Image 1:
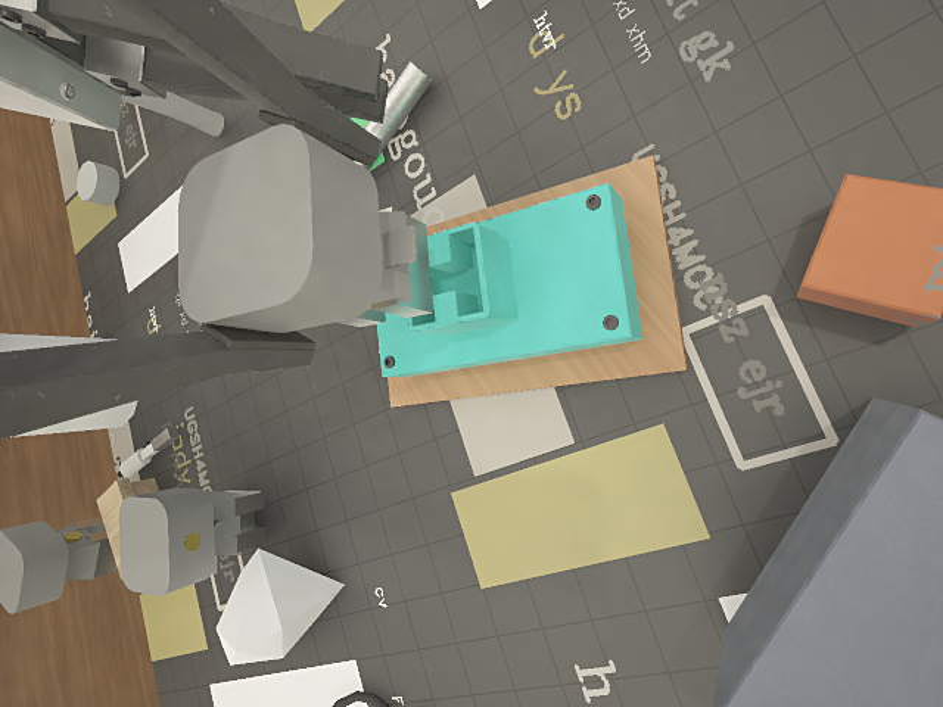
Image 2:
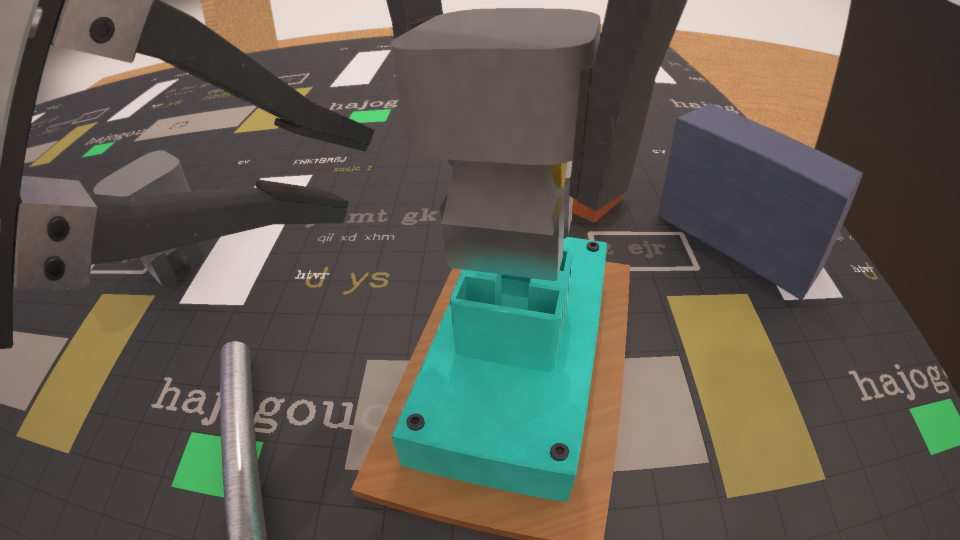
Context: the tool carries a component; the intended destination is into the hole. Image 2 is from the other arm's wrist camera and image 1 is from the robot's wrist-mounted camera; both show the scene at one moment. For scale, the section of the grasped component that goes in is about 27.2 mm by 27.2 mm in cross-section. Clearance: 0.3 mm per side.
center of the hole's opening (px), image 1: (441, 278)
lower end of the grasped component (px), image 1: (394, 278)
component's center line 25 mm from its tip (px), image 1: (339, 259)
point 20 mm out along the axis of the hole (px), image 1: (406, 268)
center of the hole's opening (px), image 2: (514, 273)
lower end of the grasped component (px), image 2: (513, 243)
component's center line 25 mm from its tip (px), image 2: (510, 157)
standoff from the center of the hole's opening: 17 mm
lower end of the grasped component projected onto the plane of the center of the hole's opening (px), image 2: (512, 289)
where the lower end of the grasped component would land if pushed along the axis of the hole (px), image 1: (424, 285)

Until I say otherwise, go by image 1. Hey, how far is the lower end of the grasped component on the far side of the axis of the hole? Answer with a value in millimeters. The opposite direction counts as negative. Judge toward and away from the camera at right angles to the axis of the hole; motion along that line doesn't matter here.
6

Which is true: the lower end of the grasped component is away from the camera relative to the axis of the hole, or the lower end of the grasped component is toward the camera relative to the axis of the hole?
away

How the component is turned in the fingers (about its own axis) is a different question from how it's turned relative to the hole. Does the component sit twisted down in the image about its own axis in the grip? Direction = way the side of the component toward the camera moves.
no

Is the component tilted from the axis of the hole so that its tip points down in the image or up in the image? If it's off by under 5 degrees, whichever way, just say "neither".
neither

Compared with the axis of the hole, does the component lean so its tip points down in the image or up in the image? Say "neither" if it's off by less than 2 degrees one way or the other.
down

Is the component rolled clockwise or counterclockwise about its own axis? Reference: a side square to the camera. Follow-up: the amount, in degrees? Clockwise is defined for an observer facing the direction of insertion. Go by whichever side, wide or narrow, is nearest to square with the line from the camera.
counterclockwise, 26 degrees

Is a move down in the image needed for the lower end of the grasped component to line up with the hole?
no

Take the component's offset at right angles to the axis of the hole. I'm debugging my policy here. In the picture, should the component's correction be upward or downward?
Upward

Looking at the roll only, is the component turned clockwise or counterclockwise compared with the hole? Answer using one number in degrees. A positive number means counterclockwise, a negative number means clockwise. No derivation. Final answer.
-1

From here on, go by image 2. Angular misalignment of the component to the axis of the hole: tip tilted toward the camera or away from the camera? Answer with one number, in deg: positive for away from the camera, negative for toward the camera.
-1

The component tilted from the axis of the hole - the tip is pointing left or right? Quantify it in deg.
right, 3 degrees

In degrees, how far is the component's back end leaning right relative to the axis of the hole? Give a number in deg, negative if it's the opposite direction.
-3
